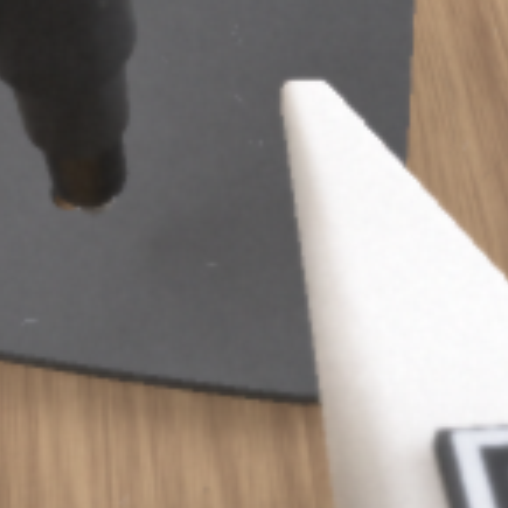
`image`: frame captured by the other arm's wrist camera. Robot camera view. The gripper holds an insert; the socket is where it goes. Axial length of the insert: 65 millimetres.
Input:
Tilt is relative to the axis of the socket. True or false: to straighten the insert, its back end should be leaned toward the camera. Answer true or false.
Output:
false
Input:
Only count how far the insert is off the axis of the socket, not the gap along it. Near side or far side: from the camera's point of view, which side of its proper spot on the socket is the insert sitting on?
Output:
Near side
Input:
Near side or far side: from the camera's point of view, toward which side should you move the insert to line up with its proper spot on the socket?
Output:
Far side
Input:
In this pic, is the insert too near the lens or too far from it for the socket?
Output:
Too near
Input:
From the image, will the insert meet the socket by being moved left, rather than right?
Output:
Yes
